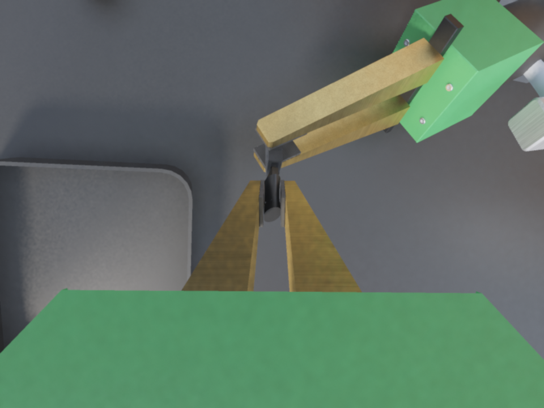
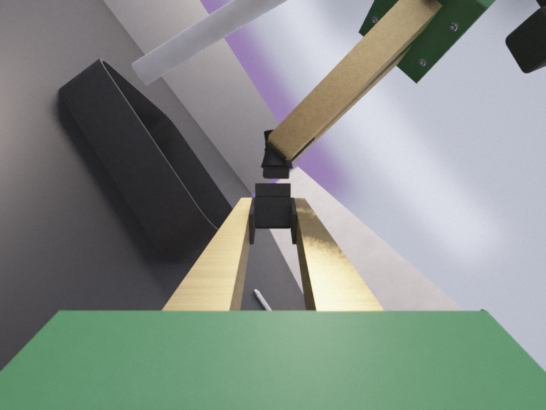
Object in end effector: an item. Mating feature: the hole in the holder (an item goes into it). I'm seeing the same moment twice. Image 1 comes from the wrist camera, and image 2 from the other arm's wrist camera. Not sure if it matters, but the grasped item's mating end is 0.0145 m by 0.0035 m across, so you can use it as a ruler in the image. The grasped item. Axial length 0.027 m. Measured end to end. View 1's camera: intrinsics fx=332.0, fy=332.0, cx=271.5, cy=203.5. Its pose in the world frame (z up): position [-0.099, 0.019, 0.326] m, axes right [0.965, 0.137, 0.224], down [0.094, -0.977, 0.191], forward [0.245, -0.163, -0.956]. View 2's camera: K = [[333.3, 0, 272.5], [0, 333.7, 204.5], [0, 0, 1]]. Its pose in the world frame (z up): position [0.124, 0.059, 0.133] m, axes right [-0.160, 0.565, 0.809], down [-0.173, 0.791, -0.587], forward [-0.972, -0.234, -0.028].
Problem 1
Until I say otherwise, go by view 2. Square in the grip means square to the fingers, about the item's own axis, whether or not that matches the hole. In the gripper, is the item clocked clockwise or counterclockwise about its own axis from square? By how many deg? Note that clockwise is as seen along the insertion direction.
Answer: clockwise, 16.1 deg
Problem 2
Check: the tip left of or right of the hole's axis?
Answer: right
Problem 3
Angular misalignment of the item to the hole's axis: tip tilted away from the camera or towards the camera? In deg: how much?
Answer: towards, 0.6 deg
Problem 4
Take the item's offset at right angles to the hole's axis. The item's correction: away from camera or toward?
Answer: Toward the camera.
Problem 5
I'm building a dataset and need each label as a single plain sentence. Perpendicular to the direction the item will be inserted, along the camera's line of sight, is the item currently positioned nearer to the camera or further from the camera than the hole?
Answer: It is positioned further from the camera.
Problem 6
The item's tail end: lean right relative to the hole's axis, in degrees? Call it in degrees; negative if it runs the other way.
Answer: +4.3
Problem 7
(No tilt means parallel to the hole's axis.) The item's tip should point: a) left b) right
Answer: b
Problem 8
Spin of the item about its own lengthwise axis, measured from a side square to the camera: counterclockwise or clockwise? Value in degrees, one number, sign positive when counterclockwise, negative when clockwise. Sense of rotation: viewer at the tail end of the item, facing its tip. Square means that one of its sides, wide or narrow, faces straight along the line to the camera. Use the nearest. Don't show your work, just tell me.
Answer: -11.0
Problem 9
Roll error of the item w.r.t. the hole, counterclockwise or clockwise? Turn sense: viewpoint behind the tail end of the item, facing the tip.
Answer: clockwise
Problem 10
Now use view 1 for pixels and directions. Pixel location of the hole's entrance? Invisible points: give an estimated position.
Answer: [273, 169]
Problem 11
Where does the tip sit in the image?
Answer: [271, 173]
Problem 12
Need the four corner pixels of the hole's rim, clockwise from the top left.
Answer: [271, 162], [279, 162], [275, 175], [269, 175]
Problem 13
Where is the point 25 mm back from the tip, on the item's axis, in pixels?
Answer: [272, 212]
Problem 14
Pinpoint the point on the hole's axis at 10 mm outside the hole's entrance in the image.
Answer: [274, 184]
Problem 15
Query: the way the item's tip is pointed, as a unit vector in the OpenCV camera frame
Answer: [-0.01, -0.88, 0.48]
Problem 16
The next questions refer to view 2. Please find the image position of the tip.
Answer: [275, 178]
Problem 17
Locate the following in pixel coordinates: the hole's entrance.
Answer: [272, 184]
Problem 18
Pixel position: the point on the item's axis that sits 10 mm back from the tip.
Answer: [277, 160]
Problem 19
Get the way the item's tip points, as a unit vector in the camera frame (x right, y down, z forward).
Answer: [-0.08, 0.98, -0.18]
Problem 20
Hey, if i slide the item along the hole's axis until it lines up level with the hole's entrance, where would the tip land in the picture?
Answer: [275, 185]
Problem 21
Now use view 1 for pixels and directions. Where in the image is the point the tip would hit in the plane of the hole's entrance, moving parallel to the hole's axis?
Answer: [271, 167]
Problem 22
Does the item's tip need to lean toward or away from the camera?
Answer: It needs to lean toward the camera.
